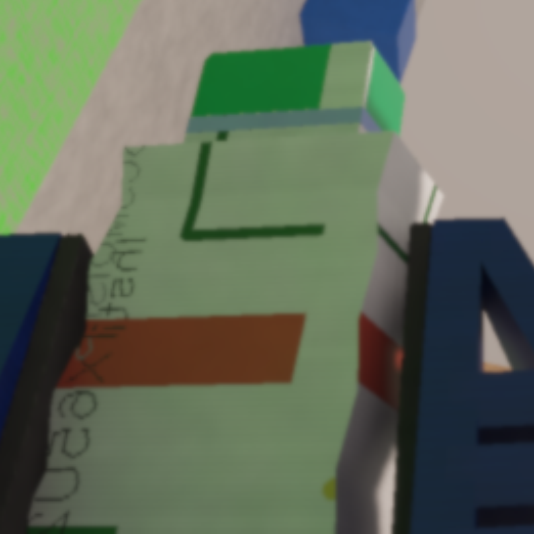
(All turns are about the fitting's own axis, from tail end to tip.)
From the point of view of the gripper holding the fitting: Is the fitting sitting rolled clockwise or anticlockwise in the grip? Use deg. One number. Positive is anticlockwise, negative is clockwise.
13.5
